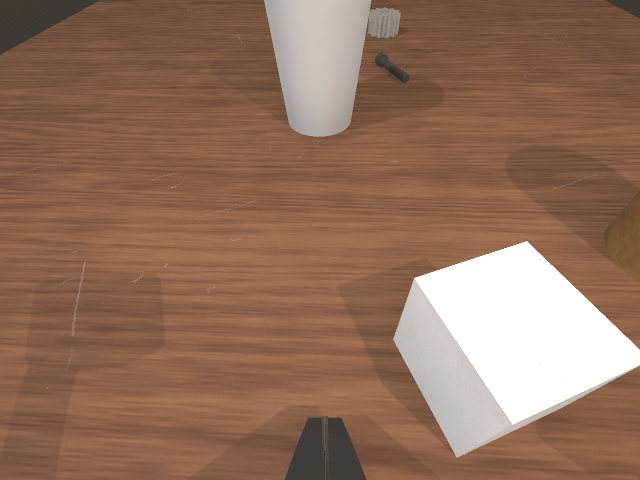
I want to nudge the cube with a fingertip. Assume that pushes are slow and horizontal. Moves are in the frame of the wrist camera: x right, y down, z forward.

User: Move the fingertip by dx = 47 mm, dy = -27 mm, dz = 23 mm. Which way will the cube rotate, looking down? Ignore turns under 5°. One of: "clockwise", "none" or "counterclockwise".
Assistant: clockwise

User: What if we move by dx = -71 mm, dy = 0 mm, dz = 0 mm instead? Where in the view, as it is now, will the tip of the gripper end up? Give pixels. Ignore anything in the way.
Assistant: (126, 424)
